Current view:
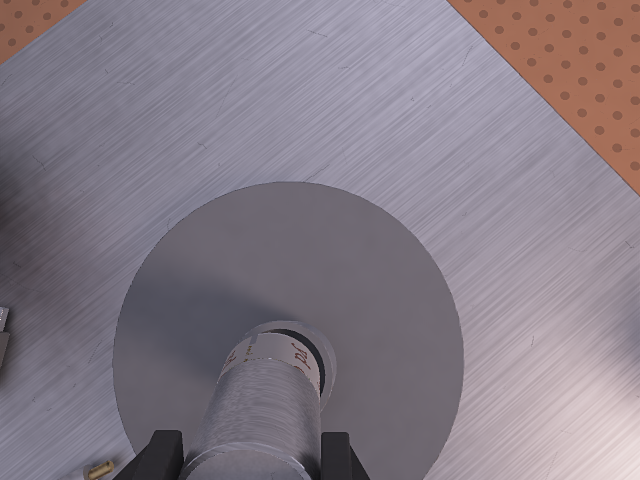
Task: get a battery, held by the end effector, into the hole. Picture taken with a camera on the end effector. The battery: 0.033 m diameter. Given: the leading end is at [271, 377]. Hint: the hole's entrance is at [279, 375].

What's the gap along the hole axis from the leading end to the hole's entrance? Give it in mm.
Can't tell exactly when looking along the axis: probably 16 to 36 mm. A side view would help.
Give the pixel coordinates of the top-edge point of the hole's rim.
[280, 328]
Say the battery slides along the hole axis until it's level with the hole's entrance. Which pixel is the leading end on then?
[279, 372]
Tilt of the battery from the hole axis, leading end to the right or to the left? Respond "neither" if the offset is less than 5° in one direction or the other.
neither
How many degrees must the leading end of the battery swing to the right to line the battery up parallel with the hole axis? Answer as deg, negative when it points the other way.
3.7
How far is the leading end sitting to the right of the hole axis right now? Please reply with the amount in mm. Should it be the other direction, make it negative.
0.0
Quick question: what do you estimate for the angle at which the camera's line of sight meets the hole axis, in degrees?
10.1°
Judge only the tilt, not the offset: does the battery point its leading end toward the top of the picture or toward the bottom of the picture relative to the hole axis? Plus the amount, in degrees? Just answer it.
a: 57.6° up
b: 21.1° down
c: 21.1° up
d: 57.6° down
c
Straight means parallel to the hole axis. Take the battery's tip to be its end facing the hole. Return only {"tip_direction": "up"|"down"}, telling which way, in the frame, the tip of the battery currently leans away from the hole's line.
{"tip_direction": "up"}
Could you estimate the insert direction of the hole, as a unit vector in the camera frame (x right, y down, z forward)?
[0.06, 0.17, 0.98]
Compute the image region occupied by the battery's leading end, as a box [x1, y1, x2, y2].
[223, 332, 319, 421]
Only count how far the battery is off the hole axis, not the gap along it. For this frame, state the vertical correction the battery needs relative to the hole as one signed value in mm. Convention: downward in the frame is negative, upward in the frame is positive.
-1.1 mm
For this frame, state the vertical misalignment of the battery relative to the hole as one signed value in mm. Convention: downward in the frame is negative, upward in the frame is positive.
+1.1 mm
